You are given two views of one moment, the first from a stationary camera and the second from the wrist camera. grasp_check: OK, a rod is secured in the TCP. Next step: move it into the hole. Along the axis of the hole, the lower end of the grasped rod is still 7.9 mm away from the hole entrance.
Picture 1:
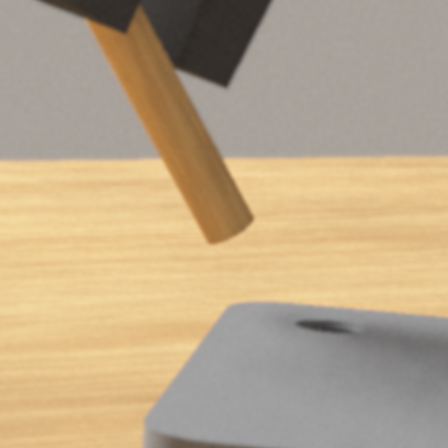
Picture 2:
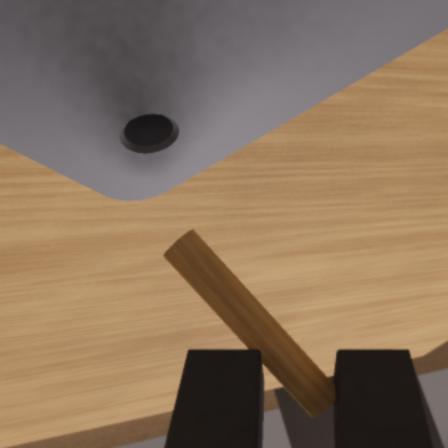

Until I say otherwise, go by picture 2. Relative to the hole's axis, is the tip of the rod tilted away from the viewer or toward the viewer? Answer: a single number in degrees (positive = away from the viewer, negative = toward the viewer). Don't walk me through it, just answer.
-19.2
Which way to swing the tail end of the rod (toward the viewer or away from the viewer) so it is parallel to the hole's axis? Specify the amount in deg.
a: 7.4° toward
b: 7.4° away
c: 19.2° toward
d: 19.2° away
c
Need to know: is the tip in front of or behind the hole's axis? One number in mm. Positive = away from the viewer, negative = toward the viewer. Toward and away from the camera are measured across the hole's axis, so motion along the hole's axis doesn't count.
13.0
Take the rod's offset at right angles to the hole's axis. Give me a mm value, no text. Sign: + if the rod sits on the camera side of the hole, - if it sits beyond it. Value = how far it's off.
-13.0
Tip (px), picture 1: [230, 229]
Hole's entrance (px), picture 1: [330, 326]
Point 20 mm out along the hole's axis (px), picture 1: [344, 124]
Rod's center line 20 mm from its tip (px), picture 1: [139, 61]
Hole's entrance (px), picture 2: [149, 134]
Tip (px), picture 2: [178, 242]
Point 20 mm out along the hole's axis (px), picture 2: [190, 285]
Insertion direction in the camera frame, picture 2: [-0.29, -0.91, 0.29]
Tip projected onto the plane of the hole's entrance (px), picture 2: [165, 193]
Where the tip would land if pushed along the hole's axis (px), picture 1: [225, 305]
